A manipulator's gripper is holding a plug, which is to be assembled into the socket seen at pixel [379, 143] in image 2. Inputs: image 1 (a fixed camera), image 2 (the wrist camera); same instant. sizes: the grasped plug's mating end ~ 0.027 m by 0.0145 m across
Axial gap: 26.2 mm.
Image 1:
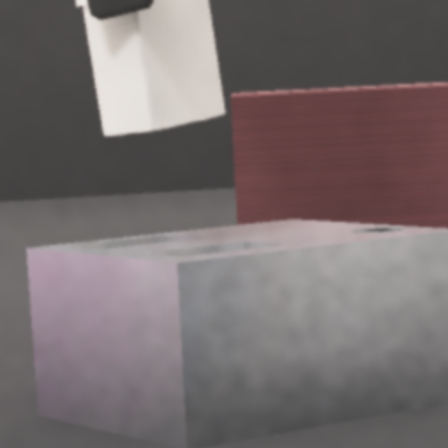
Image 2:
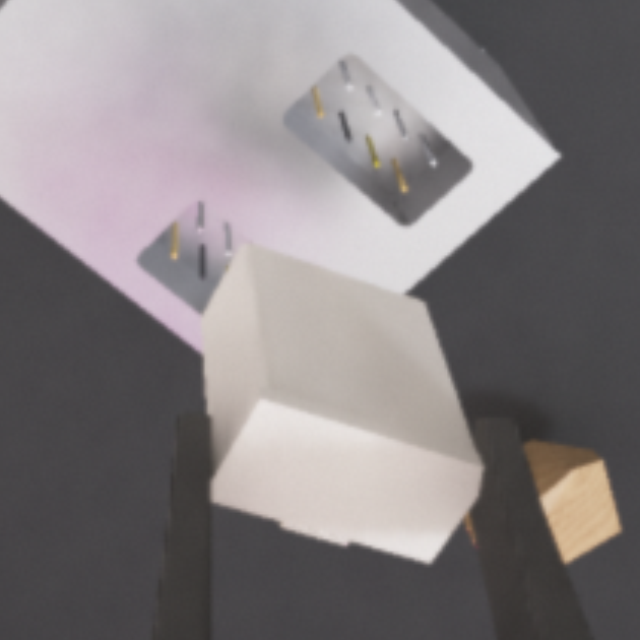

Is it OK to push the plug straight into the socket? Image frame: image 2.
No. Swing the plug's tail end 6° closer to the camera, pivoting on its leading end. Turn it 19° clockwise, as seen from its tail end. Move the plug 14.5 mm right and 9.3 mm closer to the camera. Then push it straight in.
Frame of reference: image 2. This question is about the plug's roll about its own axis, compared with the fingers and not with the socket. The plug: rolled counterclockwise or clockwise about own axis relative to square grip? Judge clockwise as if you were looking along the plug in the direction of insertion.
clockwise
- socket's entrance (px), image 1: (216, 248)
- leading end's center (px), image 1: (165, 125)
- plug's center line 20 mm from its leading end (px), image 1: (151, 32)
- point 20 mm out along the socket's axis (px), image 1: (211, 154)
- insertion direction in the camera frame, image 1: [0.05, 0.98, 0.21]
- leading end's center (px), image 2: (313, 313)
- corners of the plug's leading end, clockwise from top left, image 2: (243, 238), (428, 302), (377, 381), (197, 324)
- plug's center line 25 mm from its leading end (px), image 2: (342, 452)
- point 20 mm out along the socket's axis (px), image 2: (400, 205)
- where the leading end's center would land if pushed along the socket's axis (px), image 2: (298, 219)
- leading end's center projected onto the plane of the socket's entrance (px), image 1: (172, 245)
